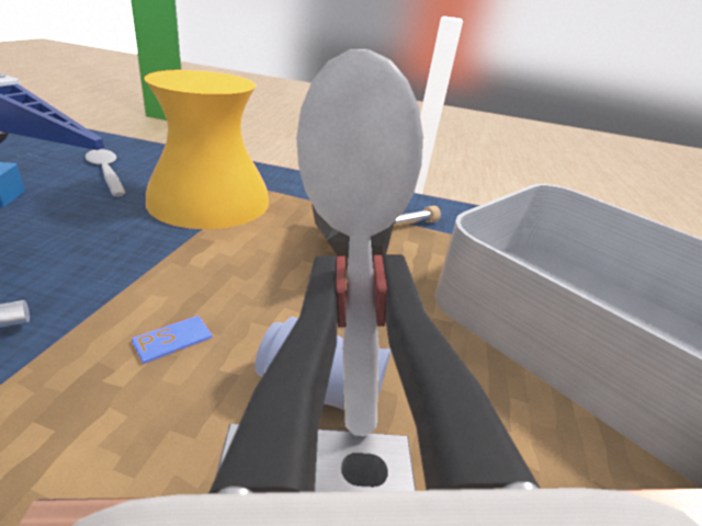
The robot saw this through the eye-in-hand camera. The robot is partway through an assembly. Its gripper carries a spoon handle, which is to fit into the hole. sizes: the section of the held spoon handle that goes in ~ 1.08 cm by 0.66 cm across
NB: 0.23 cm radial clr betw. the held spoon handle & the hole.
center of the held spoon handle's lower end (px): (361, 430)
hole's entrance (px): (364, 469)
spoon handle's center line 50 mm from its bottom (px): (360, 319)
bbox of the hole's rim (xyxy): [340, 452, 388, 487]
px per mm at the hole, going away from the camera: 3.0
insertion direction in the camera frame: [-0.12, 0.84, 0.53]
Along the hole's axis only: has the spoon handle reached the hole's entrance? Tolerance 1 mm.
yes
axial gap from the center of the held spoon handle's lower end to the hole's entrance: 0.0006 m
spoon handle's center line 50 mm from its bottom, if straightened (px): (385, 321)
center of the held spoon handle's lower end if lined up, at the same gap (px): (364, 468)
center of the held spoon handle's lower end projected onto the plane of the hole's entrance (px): (360, 431)
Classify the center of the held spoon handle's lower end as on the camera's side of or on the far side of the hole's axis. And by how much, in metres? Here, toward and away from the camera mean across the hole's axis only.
far side, 0.0127 m
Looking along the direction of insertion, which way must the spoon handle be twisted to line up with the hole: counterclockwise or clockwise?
counterclockwise
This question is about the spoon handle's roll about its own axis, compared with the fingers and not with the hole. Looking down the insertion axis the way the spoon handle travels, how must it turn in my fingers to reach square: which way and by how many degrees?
Counterclockwise, 3 degrees
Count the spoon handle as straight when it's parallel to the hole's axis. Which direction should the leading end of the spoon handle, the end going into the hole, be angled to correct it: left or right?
left
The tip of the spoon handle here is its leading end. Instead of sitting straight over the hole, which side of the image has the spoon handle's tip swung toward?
Right
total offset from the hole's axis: 0.0134 m
